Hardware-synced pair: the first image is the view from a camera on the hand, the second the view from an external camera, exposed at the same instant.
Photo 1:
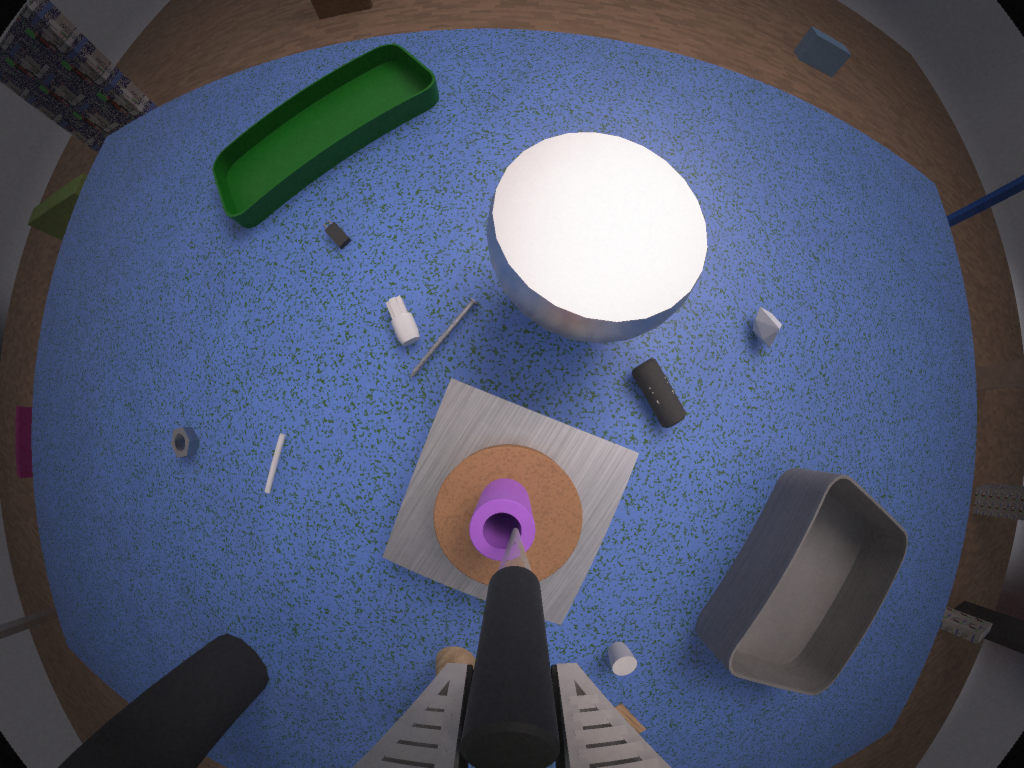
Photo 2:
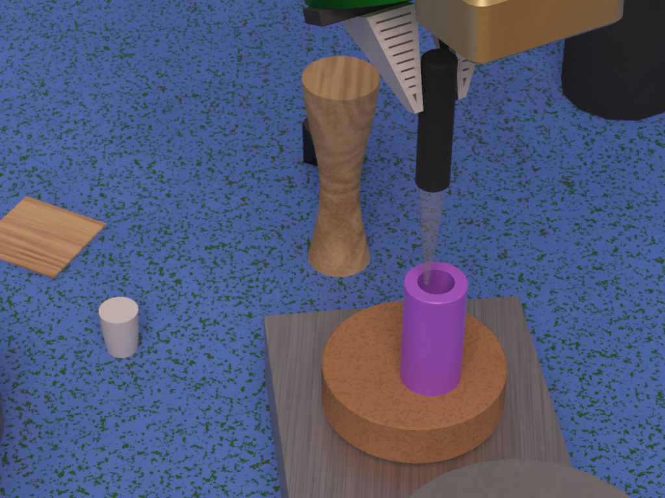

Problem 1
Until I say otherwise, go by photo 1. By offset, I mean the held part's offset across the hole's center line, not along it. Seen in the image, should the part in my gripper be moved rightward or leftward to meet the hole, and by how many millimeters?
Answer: Leftward, 5.3 mm
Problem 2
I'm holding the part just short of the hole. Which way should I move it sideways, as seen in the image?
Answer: Left.
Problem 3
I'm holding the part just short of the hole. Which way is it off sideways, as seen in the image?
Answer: Right.
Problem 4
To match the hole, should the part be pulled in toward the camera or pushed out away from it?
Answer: Pushed out
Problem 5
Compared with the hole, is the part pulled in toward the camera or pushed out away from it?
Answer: Pulled in
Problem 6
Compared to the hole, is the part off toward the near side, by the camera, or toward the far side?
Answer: Toward the near side, 1.1 mm.
